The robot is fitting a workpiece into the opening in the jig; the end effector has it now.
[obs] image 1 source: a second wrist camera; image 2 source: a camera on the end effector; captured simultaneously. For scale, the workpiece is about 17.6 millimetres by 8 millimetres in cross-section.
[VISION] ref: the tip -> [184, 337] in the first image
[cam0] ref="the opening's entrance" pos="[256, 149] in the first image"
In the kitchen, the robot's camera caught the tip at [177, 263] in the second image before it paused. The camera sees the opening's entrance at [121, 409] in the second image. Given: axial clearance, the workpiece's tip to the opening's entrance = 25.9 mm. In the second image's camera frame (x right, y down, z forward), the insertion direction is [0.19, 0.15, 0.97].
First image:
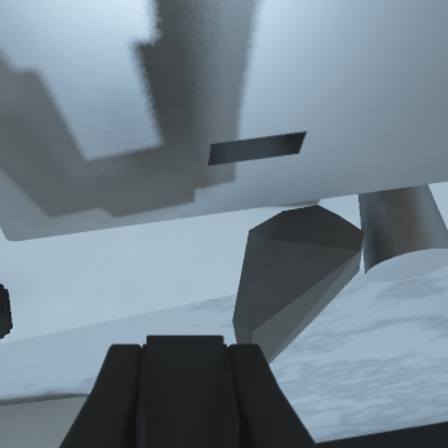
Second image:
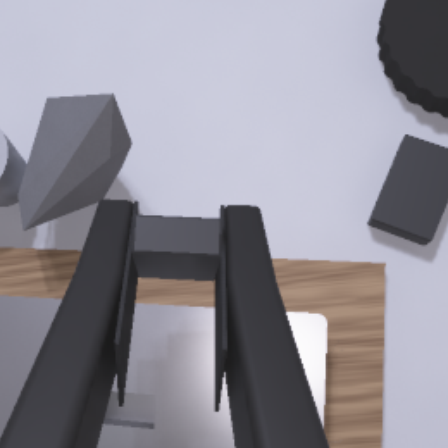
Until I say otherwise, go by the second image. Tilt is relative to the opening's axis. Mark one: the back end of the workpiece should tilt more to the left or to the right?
left
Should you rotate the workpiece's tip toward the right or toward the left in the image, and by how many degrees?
Toward the right, 9°
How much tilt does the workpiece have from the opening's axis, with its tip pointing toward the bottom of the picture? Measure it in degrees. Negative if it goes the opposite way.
4
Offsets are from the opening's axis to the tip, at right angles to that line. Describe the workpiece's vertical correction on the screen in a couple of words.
Move it down
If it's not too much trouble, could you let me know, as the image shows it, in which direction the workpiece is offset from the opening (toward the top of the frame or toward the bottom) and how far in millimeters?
Toward the top of the frame, 36 mm
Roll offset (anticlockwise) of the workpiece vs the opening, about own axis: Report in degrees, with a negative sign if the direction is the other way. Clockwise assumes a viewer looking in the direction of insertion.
1
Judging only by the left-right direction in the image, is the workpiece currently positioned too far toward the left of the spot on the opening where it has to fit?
No
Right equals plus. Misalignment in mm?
20 mm
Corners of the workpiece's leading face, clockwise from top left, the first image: [148, 334], [221, 334], [219, 340], [149, 340]
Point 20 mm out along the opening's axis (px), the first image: [275, 243]
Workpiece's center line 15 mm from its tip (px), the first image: [184, 402]
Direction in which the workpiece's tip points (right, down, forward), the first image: [0.00, -0.98, 0.19]
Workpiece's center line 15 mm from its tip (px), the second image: [177, 249]
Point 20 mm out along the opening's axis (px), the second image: [102, 415]
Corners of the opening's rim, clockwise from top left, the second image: [90, 389], [156, 395], [153, 429], [88, 422]
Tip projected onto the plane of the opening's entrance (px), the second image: [191, 276]
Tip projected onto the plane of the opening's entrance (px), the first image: [167, 234]
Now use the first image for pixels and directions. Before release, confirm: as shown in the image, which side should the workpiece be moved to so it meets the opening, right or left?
Right
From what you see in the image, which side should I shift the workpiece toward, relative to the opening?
The right
